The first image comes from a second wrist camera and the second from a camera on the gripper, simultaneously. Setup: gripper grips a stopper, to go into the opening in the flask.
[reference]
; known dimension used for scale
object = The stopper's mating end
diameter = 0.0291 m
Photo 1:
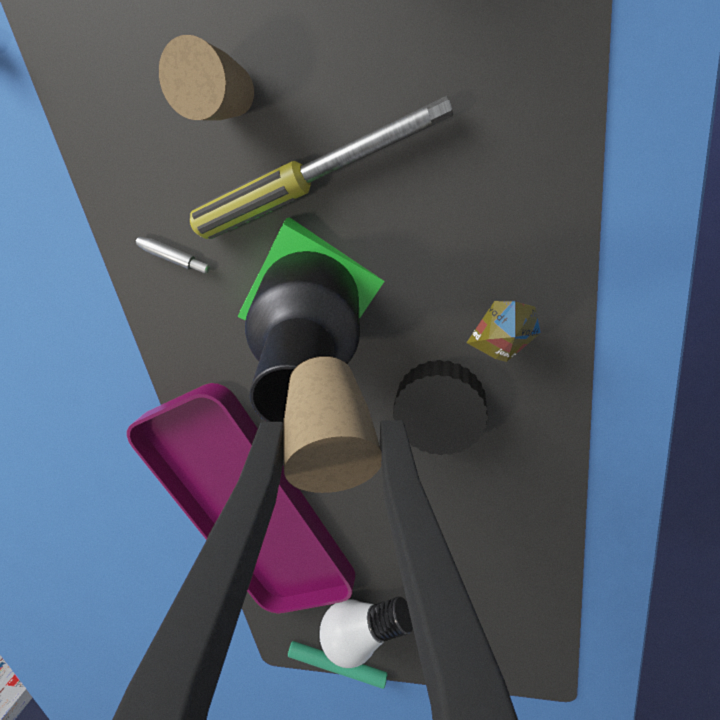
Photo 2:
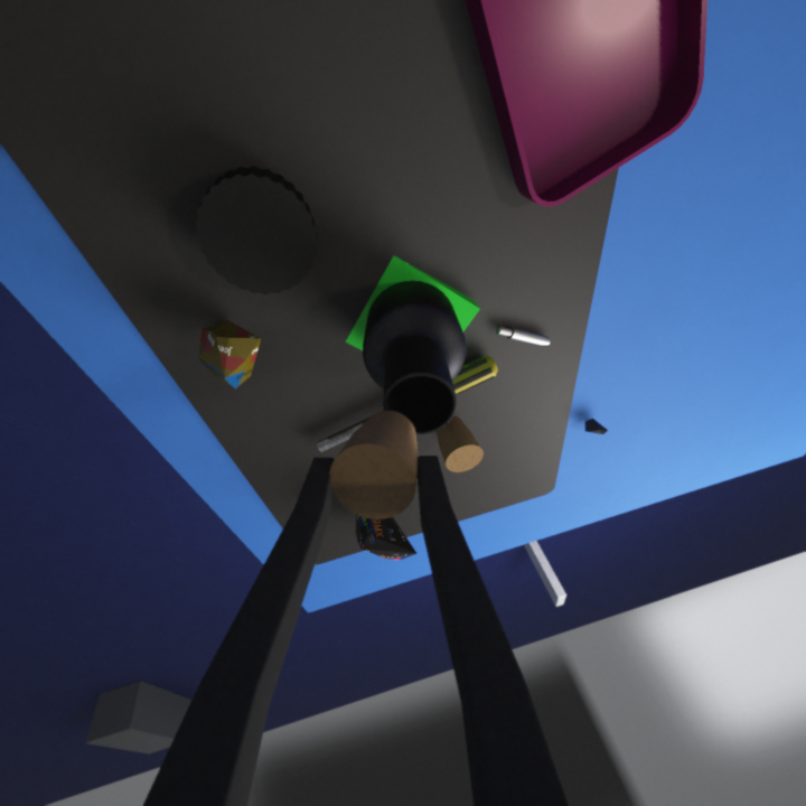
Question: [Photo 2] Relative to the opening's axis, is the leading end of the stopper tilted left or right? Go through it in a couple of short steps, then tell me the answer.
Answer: Leading end at (389, 434)
30 mm back along its center line: (376, 471)
If it were straight, that would be at (389, 484)
The difference has a component of 11.7 px left
At about 2.69 px/mm, that's 11.7 / 2.69 = 4.3 mm
Its back end leans asin(4.3 / 30) = 8° that way, so its leading end points right
Answer: right
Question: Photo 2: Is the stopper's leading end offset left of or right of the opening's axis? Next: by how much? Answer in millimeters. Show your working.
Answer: Leading end at (389, 434), opening at (420, 405)
Gap along the axis ≈ 4.3 mm
Pushed straight in, it lands at (389, 429)
Its miss has a component of 31.4 px left
Scale that way ≈ 2.26 px/mm
Offset = 31.4 / 2.26 = 13.9 mm
Answer: 13.9 mm left
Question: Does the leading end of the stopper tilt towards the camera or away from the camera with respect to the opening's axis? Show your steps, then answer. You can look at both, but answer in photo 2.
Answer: Leading end at (389, 434)
30 mm back along its center line: (376, 471)
If it were straight, that would be at (389, 484)
The difference has a component of 11.5 px towards the camera
At about 1.98 px/mm, that's 11.5 / 1.98 = 5.8 mm
Its back end leans asin(5.8 / 30) = 11° that way, so its leading end points away from the camera
Answer: away
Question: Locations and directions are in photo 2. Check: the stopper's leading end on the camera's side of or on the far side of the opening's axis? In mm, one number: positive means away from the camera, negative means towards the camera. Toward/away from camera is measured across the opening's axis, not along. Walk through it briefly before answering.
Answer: Photo 2: leading end at (389, 434), opening at (420, 405)
Photo 1: leading end at (321, 379), opening at (290, 399)
Let g be the gap along the axis, d the offset away from photo 2's camera, and s the offset to the right in photo 2
s ≈ -13.9 mm
In photo 2 it looks 11.3 mm out along the axis: 0.55 g + 0.83 d + 0.06 s = 11.3
In photo 1 it looks -9.2 mm out along the axis: 0.63 g - 0.75 d + 0.21 s = -9.2
Solving: g = 4.2 mm, d = 11.9 mm
Answer: +11.9
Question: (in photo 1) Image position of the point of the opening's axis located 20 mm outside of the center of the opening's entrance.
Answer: (283, 434)
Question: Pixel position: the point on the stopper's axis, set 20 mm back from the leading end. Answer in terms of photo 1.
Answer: (327, 421)
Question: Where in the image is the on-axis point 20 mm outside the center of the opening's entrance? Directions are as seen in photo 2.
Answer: (423, 434)
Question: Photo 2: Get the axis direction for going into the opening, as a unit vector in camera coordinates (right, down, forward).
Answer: [-0.01, -0.54, 0.84]
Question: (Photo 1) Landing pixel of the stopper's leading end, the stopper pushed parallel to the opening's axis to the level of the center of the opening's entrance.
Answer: (322, 373)
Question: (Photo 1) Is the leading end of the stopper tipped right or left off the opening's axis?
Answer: left
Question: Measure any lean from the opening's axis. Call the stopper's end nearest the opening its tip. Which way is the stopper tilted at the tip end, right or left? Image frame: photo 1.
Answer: Left
